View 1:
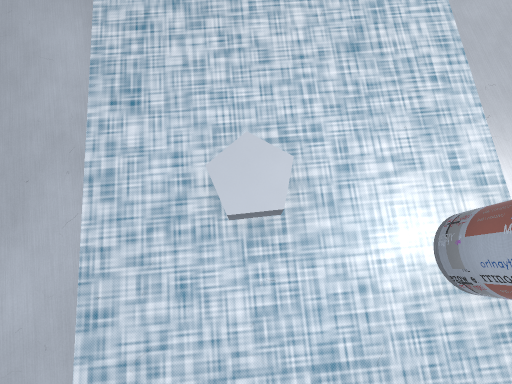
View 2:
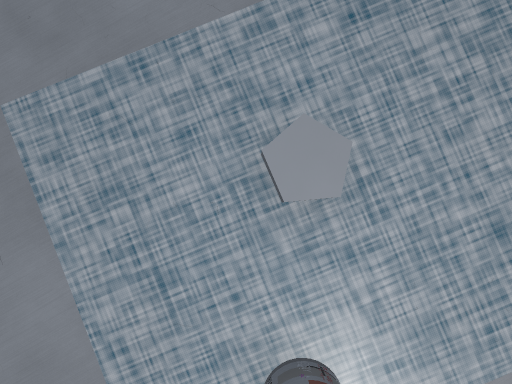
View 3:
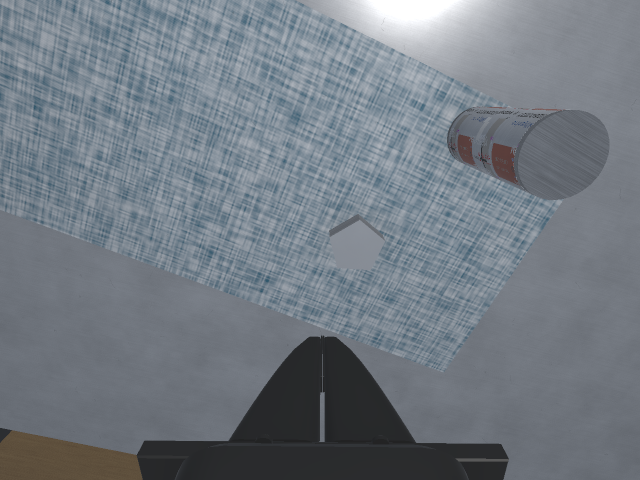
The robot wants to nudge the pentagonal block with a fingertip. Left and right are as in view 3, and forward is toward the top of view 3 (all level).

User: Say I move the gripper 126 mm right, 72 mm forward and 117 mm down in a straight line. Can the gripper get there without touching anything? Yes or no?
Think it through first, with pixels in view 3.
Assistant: Path of the gripper's tip: [322, 342] to [501, 156]
Height above the table: 210 mm to 94 mm
After 153 mm, a finger hits the can at [520, 179].
Answer: No
